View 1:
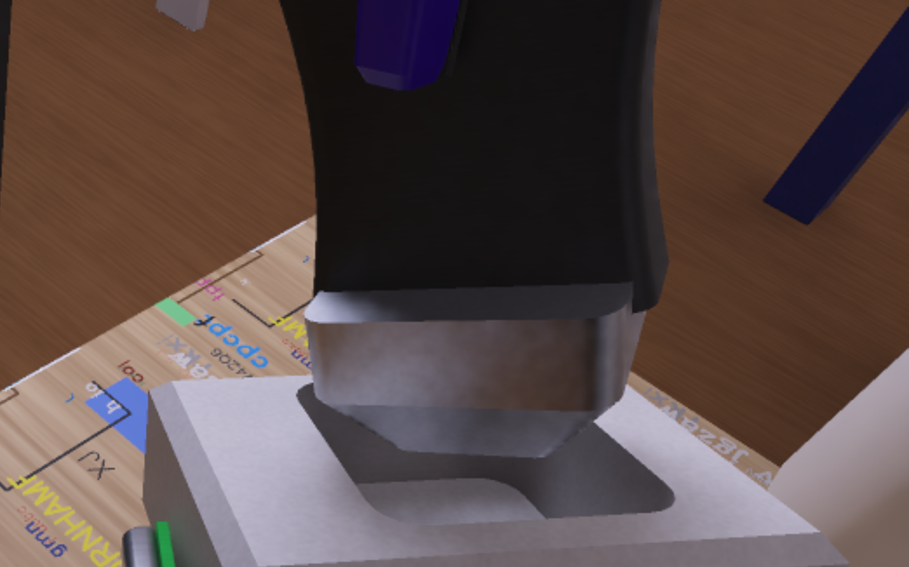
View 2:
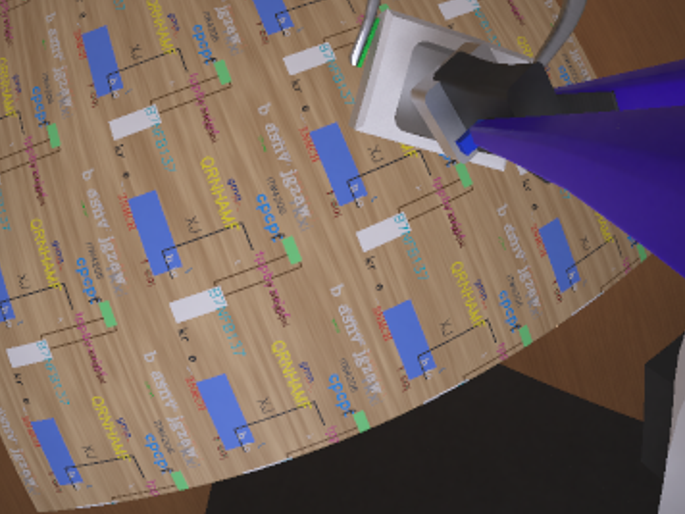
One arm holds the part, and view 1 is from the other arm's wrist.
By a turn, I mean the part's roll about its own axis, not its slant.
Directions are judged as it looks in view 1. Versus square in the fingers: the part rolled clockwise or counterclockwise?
Counterclockwise
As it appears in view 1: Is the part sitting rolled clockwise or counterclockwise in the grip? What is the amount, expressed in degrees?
Counterclockwise, 17°
